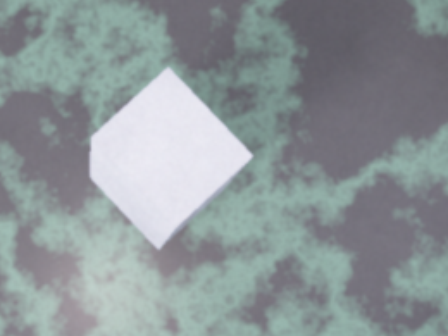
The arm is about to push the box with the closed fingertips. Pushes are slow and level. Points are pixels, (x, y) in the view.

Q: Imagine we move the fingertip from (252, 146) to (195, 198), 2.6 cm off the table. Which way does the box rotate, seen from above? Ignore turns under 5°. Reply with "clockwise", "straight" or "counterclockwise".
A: clockwise
